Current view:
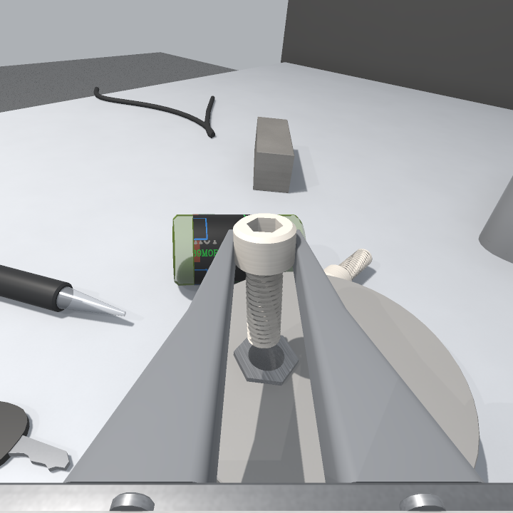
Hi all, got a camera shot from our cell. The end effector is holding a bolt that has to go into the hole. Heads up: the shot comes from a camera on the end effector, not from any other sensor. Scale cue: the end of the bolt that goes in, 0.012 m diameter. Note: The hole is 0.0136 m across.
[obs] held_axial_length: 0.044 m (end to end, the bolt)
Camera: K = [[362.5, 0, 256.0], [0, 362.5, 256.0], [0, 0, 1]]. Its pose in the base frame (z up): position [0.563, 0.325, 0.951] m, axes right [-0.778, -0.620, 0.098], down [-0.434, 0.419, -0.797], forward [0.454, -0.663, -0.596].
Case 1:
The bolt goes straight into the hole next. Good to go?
Not yet. Tilt the bolt's upper end 7° right and 5° closer to the camera, pivoting on its tip. Move the bolt 0.20 cm right. Then push it straight in.
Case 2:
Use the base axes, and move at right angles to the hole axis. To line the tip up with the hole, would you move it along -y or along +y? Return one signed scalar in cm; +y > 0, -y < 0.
-0.12
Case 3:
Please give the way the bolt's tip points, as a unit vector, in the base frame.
[-0.14, 0.02, -0.99]
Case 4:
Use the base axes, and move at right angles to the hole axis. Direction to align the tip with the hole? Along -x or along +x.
-x
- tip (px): (263, 337)
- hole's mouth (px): (266, 355)
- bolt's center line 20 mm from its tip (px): (264, 291)
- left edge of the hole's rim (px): (248, 351)
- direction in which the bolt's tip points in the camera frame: [0.00, 0.86, 0.51]
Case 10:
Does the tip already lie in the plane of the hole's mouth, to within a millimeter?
no
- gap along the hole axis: 0.98 cm
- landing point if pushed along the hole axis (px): (260, 354)
